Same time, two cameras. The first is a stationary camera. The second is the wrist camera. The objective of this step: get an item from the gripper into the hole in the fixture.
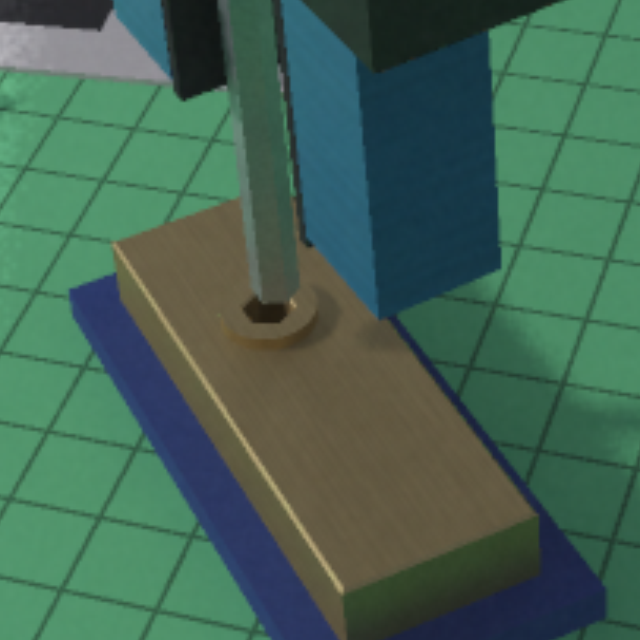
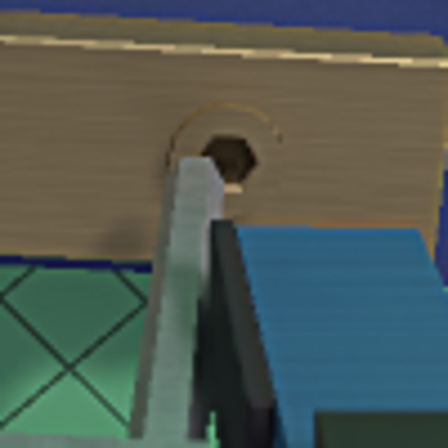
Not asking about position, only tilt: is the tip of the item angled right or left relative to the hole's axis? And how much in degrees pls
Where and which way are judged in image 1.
0 degrees
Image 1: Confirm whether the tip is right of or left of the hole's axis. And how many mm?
right, 1.1 mm
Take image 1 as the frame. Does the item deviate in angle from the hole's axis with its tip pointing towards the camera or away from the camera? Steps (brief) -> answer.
Tip at (276, 289)
30 mm back along its center line: (254, 89)
If it were straight, that would be at (249, 68)
The difference has a component of 20.0 px towards the camera
At about 5.88 px/mm, that's 20.0 / 5.88 = 3.4 mm
Its rear end leans asin(3.4 / 30) = 7° that way, so its tip points away from the camera
So: away
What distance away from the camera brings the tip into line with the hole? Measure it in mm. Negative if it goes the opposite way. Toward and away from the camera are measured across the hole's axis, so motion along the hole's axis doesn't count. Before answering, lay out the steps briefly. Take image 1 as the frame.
Image 1: tip at (276, 289), hole at (268, 305)
Image 2: tip at (194, 179), hole at (227, 162)
Let g be the gap along the axis, d the offset away from image 1's camera, and s the offset to the right in image 1
s ≈ 1.1 mm
In image 1 it looks 1.7 mm out along the axis: 0.75 g + 0.66 d = 1.7
In image 2 it looks -3.3 mm across the axis (right is positive): 0.79 d - 0.62 s = -3.3
Solving: g = 5.2 mm, d = -3.3 mm
So: 3.3
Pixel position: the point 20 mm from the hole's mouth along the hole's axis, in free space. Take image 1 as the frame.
(251, 165)
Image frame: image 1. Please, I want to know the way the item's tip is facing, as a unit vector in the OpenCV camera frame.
[0.10, 0.73, 0.67]
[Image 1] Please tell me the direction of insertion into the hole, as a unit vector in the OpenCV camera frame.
[0.11, 0.80, 0.59]
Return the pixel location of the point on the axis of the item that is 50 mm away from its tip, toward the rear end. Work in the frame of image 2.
(169, 422)
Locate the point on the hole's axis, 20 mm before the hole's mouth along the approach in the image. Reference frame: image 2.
(248, 246)
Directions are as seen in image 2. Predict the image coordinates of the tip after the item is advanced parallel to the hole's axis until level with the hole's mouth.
(190, 159)
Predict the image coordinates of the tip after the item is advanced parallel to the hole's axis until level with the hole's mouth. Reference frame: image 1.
(280, 324)
